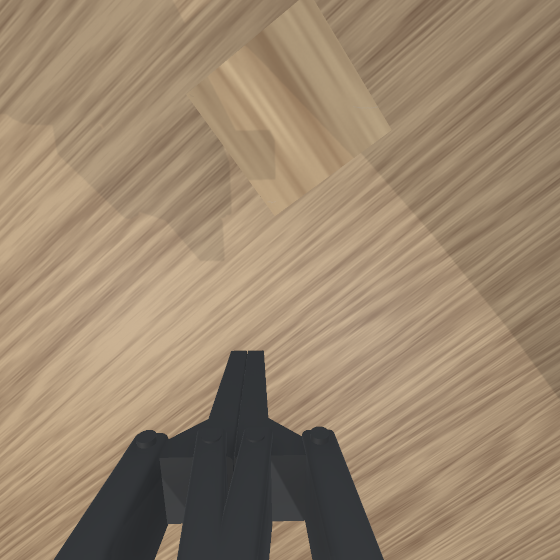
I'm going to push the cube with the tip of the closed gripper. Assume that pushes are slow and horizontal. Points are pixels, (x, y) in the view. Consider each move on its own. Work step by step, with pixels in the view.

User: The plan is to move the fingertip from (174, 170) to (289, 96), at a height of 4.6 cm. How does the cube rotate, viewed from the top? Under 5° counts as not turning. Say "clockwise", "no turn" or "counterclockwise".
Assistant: Center of mass: (287, 121)
Looking along the push, its line passes 0.5 cm left of the center of mass.
Pushing on the left turns it clockwise.
Answer: clockwise

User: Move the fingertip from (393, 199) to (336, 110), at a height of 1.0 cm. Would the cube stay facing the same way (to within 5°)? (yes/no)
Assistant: Center of mass: (287, 121)
Looking along the push, its line passes 2.2 cm right of the center of mass.
Pushing on the right turns it counterclockwise.
Answer: no

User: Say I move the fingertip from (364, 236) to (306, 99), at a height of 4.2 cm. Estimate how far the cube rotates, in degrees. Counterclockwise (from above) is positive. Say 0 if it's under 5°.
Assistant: Center of mass: (287, 121)
Looking along the push, its line passes 0.8 cm right of the center of mass.
Pushing on the right turns it counterclockwise.
Answer: 27

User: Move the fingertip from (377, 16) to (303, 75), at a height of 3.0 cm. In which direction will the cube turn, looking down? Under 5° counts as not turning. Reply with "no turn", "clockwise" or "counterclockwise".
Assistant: Center of mass: (287, 121)
Looking along the push, its line passes 1.0 cm right of the center of mass.
Pushing on the right turns it counterclockwise.
Answer: counterclockwise

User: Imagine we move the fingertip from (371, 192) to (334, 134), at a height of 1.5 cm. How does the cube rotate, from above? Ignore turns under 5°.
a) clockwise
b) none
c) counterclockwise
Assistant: Center of mass: (287, 121)
Looking along the push, its line passes 1.5 cm right of the center of mass.
Pushing on the right turns it counterclockwise.
Answer: c
